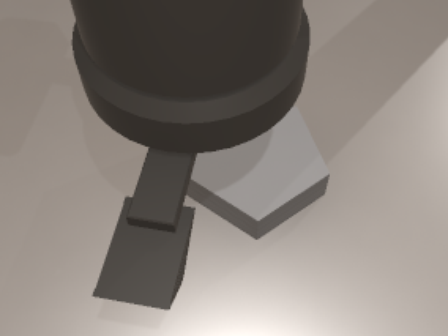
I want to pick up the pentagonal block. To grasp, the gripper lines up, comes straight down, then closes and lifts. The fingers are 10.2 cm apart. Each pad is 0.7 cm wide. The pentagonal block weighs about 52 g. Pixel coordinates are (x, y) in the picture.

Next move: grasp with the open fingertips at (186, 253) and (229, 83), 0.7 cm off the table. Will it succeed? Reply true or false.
true
